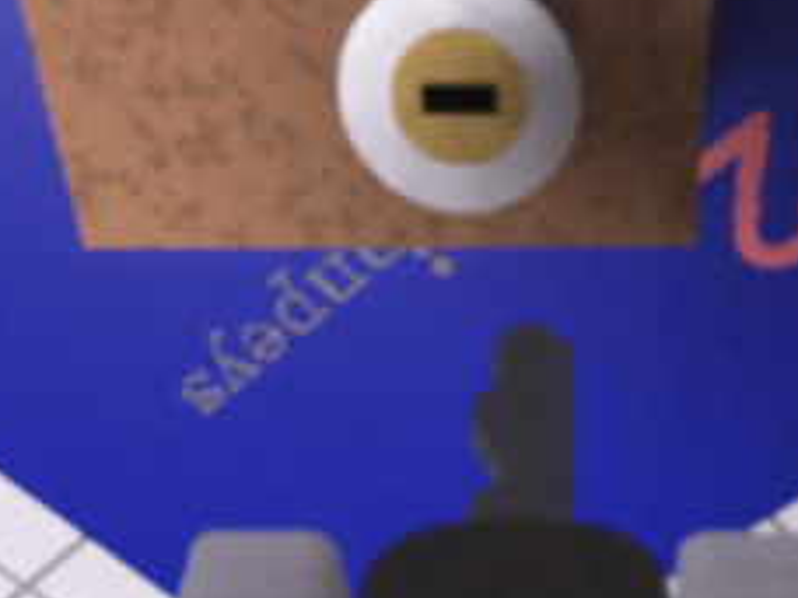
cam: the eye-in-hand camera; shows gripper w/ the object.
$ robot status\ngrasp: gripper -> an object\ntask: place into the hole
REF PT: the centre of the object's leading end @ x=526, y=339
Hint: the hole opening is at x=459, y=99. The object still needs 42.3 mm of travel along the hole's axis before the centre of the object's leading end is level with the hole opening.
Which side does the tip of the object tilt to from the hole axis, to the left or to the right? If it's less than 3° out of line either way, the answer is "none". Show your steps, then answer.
Tip at x=526, y=339
20 mm back along its center line: x=519, y=518
If it were straight, that would be at x=520, y=515
The difference has a component of 1.0 px to the left
At about 15.87 px/mm, that's 1.0 / 15.87 = 0.1 mm
Its back end leans asin(0.1 / 20) = 0° that way
Final answer: none
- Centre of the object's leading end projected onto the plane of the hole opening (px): x=535, y=82
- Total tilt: 1°
